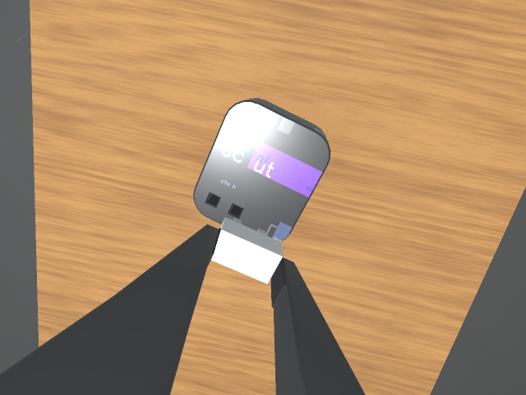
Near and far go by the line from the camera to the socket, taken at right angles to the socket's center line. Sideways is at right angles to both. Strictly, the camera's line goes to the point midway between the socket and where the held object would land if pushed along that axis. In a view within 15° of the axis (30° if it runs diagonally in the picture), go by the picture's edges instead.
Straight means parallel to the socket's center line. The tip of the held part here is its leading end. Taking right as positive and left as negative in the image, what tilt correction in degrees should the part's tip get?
6°
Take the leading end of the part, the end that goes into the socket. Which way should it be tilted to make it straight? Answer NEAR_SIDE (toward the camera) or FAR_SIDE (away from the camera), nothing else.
NEAR_SIDE
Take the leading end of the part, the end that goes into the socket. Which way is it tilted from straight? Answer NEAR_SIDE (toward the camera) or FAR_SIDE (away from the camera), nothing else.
FAR_SIDE
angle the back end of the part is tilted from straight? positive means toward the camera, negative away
+3°
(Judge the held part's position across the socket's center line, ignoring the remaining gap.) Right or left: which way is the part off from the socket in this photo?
It's off to the right.
